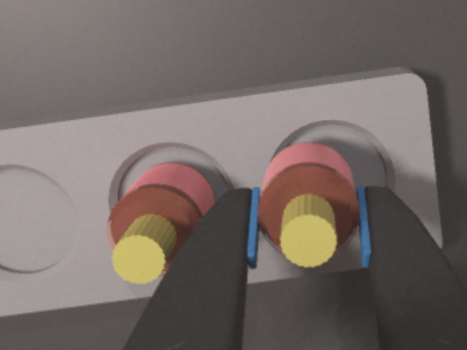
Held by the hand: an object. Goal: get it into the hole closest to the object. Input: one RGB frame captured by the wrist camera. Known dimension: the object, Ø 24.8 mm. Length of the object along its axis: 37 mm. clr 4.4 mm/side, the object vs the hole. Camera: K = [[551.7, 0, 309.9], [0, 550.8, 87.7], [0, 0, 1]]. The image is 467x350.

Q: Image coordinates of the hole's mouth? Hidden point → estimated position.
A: (331, 182)

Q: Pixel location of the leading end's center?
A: (308, 181)

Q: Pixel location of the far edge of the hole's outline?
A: (334, 235)

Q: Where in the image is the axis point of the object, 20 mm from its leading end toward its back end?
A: (308, 209)

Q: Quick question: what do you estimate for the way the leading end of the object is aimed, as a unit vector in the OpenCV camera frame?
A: [0.00, -0.19, 0.98]

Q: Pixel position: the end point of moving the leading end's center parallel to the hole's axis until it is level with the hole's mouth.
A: (308, 177)

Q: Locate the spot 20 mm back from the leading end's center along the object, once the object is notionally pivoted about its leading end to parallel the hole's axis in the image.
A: (309, 209)

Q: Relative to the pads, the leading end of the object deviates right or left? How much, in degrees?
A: 0.4° right

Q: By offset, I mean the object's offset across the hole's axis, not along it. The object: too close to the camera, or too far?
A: Too close

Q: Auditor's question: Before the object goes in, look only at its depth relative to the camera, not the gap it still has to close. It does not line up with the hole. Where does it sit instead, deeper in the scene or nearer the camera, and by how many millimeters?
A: Nearer the camera, 2.0 mm

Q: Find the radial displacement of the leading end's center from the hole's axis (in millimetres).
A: 6.7
